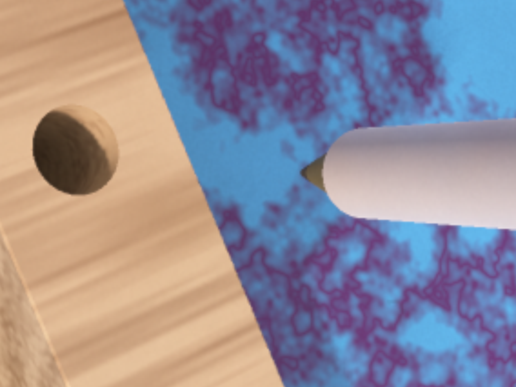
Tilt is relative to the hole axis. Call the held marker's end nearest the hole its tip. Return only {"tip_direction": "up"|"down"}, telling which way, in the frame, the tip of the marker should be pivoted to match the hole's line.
{"tip_direction": "down"}
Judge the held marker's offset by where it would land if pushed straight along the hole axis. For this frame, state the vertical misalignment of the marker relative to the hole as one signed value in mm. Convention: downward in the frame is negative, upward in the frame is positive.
-14 mm
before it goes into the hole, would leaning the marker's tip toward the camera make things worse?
no
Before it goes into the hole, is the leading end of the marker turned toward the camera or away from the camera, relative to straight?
away
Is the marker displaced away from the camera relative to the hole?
Yes
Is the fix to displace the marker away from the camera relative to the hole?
No
